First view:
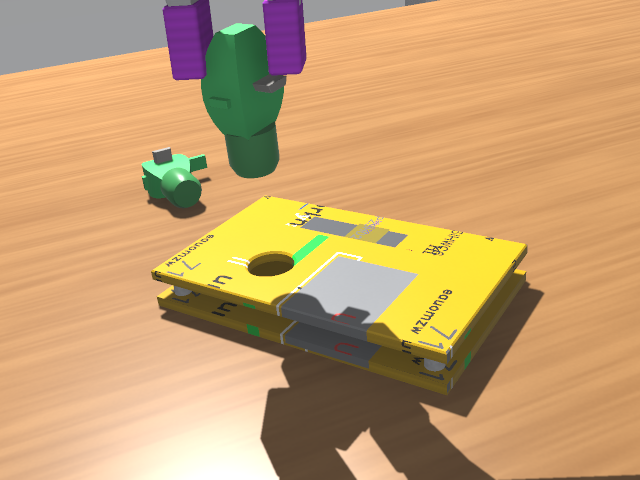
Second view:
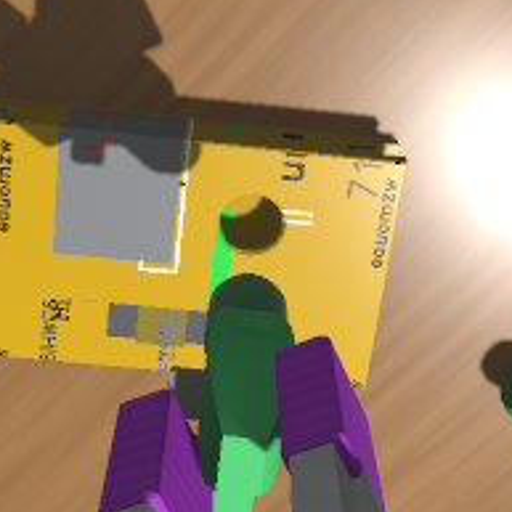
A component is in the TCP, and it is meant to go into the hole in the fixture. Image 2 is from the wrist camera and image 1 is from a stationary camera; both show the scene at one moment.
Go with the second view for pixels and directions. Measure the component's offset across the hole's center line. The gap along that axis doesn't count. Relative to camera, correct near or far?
Far

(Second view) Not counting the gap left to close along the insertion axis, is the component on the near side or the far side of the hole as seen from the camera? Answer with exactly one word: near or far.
near

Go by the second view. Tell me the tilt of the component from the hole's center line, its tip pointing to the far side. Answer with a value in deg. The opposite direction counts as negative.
+3

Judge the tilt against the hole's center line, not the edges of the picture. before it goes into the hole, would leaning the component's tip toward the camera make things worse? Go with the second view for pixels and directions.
no
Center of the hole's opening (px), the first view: [270, 263]
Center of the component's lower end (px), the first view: [255, 169]
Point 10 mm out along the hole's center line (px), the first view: [266, 231]
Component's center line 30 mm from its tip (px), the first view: [239, 54]
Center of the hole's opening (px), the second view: [250, 224]
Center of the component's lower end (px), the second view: [247, 301]
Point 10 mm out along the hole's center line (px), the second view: [251, 250]
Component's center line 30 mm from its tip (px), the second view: [243, 430]
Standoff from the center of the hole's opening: 29.5 mm
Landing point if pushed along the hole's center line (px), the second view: [246, 213]
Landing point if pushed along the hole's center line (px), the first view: [269, 268]

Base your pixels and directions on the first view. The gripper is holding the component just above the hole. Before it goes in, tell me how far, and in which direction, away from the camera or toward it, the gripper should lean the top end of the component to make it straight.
4 degrees, away from the camera

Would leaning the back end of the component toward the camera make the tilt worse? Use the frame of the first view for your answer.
Yes
